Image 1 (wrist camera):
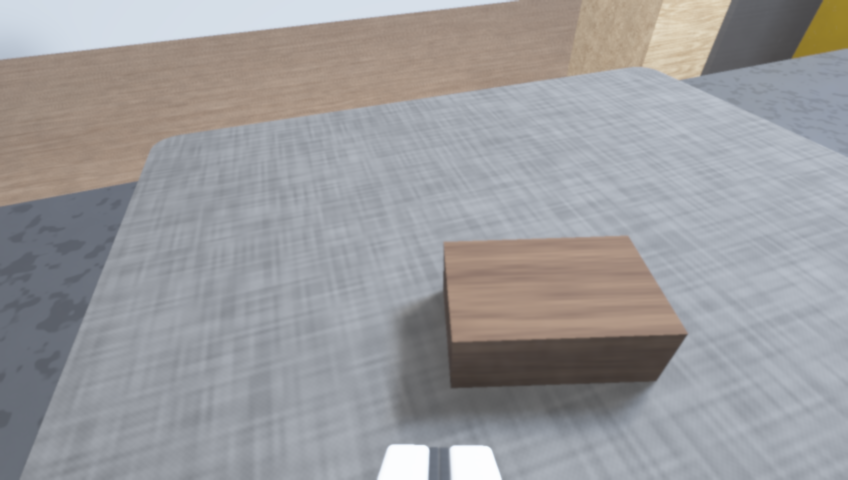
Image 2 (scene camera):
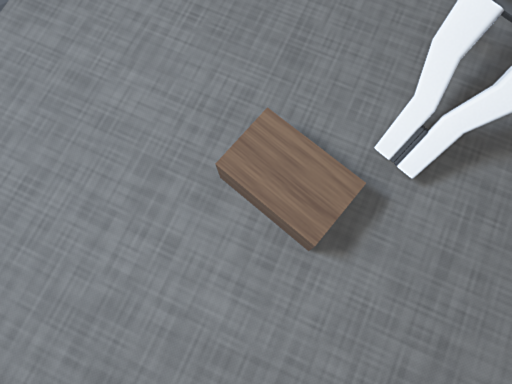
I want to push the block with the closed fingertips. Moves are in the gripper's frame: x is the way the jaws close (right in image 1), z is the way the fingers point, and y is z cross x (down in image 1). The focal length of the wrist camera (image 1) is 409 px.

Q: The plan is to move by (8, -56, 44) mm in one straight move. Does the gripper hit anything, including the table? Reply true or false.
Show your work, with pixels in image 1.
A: Path of the gripper's tip: (438, 474) to (463, 224)
Height above the table: 7 mm to 24 mm
After 22 mm, a finger hits the block at (463, 352).
Answer: true

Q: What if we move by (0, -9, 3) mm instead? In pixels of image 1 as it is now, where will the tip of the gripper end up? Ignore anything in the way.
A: (438, 427)

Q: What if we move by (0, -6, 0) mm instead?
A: (438, 449)
